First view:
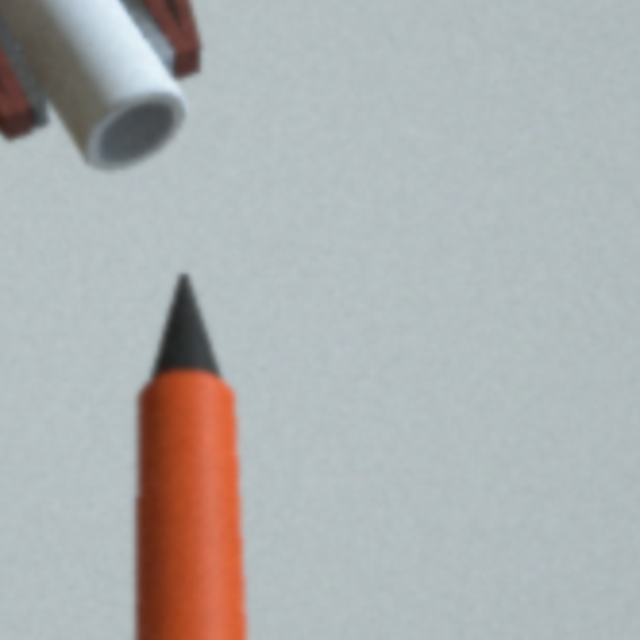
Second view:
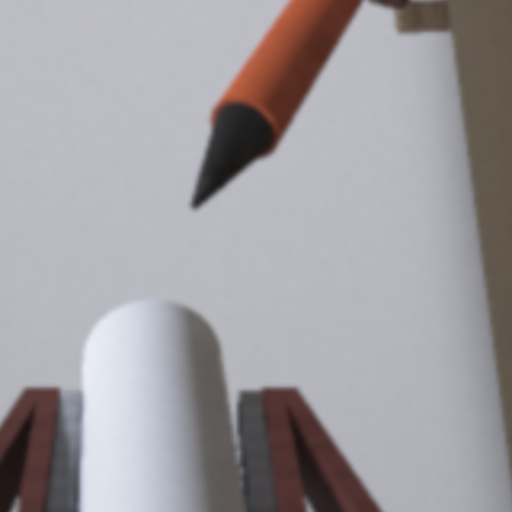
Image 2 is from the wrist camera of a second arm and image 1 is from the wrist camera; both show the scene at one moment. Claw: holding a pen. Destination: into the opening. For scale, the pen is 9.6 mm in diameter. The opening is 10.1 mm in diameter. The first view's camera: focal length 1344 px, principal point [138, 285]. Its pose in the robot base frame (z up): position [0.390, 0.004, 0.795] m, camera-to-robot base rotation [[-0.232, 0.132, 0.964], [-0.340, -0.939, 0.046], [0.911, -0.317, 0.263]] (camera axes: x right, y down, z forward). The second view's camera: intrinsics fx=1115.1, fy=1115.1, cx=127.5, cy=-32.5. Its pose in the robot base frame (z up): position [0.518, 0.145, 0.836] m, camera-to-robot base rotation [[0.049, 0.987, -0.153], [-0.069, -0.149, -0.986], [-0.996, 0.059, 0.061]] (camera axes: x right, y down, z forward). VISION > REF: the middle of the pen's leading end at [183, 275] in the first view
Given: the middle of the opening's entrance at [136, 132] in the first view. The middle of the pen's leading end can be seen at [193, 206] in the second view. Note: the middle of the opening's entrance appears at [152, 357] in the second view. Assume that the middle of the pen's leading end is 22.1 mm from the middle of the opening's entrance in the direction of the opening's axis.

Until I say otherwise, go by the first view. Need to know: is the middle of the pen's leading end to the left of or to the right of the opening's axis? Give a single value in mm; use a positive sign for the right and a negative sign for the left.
-4.0
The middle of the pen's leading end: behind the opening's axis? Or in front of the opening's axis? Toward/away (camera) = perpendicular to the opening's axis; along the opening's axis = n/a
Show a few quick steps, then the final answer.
The first view: leading end at [183, 275], opening at [136, 132]
The second view: leading end at [193, 206], opening at [152, 357]
Let g be the gap along the axis, d the offset away from the first view's camera, and s the offset to the right in the first view
s ≈ -4.0 mm
In the first view it looks 15.4 mm out along the axis: 0.85 g + 0.53 d + 0.01 s = 15.4
In the second view it looks 16.5 mm out along the axis: 0.6 g - 0.75 d + 0.29 s = 16.5
Solving: g = 21.9 mm, d = -6.0 mm
=> In front
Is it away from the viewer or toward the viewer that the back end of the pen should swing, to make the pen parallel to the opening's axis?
Away
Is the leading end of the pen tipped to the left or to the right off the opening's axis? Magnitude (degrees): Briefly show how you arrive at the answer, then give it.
Leading end at [183, 275]
30 mm back along its center line: [188, 520]
If it were straight, that would be at [332, 514]
The difference has a component of 120.4 px to the left
At about 10.67 px/mm, that's 120.4 / 10.67 = 11.3 mm
Its back end leans asin(11.3 / 30) = 22° that way, so its leading end points to the right
=> 22° right
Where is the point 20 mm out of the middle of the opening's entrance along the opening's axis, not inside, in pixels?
[219, 262]
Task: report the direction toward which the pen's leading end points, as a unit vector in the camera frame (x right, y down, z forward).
[0.01, -0.75, 0.66]
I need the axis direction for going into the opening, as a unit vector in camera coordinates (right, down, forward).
[-0.46, -0.77, 0.45]
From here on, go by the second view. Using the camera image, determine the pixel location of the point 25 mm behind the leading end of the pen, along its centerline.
[266, 93]
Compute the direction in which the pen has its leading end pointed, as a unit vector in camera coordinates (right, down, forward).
[-0.44, 0.45, -0.78]
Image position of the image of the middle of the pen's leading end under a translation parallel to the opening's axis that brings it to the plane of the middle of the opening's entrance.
[210, 317]
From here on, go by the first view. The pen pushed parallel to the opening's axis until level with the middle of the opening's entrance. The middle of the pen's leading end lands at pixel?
[91, 127]
